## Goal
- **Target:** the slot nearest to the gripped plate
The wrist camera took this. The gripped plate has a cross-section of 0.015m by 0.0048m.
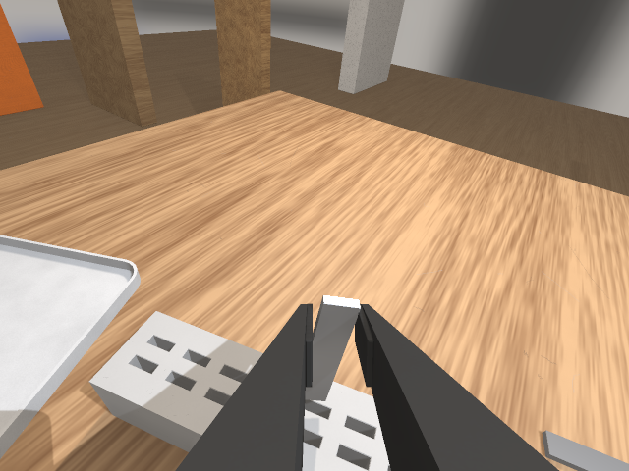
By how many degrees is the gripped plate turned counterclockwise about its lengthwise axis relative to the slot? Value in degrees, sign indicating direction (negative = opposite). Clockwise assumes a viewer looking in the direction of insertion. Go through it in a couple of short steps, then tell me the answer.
Across its tip, its midline runs from (296, 394) to (325, 397)
Matched to the slot, that would run from (297, 389) to (324, 401)
So it's rolled about 20° counterclockwise
Answer: 20

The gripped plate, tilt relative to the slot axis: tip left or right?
left

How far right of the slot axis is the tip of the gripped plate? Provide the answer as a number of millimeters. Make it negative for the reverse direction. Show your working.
Tip at (310, 395), slot at (315, 408)
Gap along the axis ≈ 10.6 mm
Pushed straight in, it lands at (309, 404)
Its miss has a component of 7.2 px left
Scale that way ≈ 1.89 px/mm
Offset = 7.2 / 1.89 = 3.8 mm
Answer: -3.8

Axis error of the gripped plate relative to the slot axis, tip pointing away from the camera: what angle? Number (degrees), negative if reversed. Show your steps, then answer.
Tip at (310, 395)
50 mm back along its center line: (332, 331)
If it were straight, that would be at (321, 340)
The difference has a component of 11.9 px away from the camera
At about 2.04 px/mm, that's 11.9 / 2.04 = 5.8 mm
Its back end leans asin(5.8 / 50) = 7° that way, so its tip points towards the camera
Answer: -7

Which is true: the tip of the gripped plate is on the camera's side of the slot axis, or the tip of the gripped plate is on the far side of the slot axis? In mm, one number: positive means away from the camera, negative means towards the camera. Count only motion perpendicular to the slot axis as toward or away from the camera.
0.8

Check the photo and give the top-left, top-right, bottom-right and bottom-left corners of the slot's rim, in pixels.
(303, 397), (331, 408), (328, 419), (300, 407)

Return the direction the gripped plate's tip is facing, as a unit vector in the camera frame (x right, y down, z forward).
[-0.19, 0.82, 0.54]
